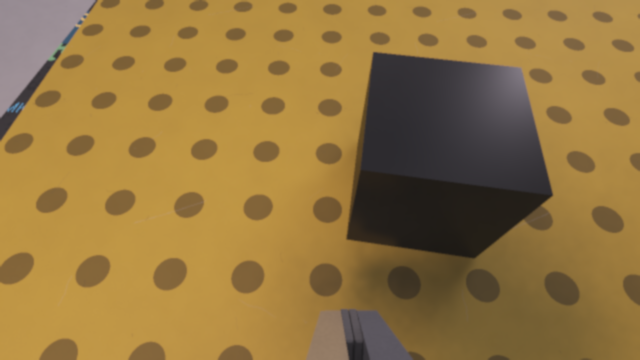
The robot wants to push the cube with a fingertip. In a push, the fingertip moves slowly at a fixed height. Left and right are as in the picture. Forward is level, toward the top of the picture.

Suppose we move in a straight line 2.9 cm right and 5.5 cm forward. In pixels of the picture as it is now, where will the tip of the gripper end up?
(412, 178)

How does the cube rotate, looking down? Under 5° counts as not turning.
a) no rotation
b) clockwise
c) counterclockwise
a

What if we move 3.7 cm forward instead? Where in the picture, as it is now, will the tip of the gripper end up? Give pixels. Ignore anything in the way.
(343, 219)

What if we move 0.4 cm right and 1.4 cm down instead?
(355, 332)

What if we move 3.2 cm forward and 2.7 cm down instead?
(339, 255)
